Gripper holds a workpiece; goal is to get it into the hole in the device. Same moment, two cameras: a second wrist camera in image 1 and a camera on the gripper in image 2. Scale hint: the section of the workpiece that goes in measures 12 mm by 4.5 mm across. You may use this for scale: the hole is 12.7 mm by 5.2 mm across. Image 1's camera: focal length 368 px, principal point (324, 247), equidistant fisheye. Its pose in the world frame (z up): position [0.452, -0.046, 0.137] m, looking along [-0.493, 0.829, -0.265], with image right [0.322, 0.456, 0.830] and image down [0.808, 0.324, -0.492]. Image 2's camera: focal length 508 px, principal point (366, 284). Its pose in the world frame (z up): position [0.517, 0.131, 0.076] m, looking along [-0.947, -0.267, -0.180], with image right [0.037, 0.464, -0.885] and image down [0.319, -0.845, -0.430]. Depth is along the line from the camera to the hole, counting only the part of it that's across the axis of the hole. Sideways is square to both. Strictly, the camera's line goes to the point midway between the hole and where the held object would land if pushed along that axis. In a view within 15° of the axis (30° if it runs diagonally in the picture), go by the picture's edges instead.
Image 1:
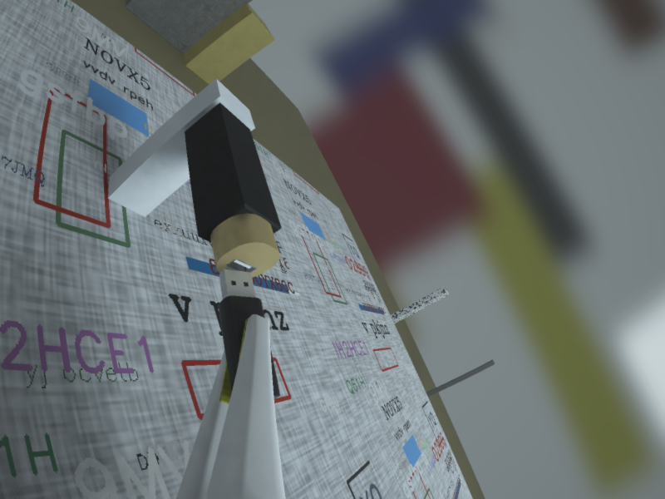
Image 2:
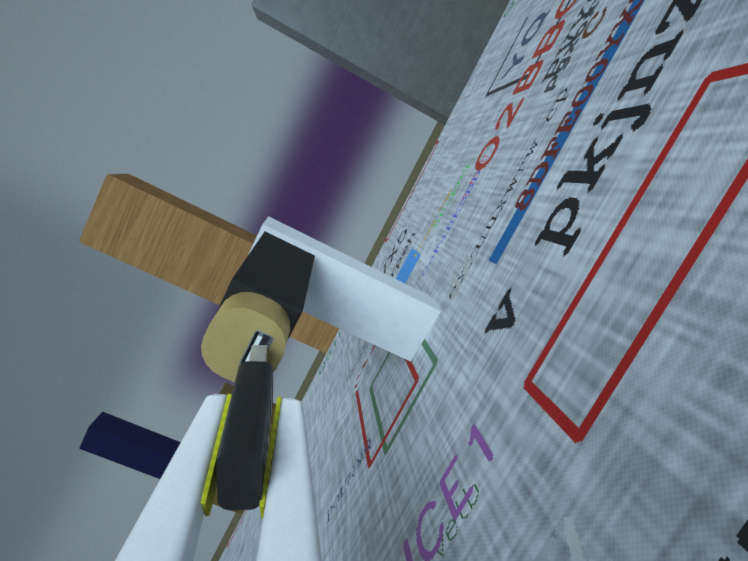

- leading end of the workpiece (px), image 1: (235, 273)
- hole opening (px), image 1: (241, 267)
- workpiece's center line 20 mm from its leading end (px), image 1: (242, 321)
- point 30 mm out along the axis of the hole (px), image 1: (260, 338)
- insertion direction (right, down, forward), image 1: [-0.32, -0.81, 0.49]
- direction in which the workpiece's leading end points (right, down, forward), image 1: [-0.24, -0.84, 0.48]
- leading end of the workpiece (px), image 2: (259, 362)
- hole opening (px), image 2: (256, 351)
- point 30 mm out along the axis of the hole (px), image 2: (235, 406)
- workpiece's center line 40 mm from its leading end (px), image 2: (244, 453)
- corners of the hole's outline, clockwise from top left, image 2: (256, 330), (272, 337), (255, 372), (239, 365)
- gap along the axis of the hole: 2.1 mm
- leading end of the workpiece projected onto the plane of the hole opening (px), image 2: (260, 359)
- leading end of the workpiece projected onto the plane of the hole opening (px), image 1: (234, 268)
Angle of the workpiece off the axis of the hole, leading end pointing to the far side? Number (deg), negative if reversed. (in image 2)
-1
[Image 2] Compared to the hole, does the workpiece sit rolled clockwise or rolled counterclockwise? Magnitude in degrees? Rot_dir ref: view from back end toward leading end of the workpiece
counterclockwise, 23°
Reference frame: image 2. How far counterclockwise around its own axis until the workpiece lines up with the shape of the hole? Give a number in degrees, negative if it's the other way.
-23
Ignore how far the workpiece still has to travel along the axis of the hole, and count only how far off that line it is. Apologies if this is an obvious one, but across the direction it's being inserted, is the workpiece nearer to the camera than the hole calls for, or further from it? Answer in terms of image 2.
further
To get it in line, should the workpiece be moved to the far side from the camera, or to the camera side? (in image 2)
To the camera side, 2.0 mm.
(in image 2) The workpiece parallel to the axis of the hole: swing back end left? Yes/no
yes
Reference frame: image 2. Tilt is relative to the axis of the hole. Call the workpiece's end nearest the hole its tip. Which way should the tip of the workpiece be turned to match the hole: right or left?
Right
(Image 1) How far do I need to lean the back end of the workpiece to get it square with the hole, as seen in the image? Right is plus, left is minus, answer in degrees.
5°
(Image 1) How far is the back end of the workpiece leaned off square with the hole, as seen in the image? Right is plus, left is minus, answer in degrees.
-5°
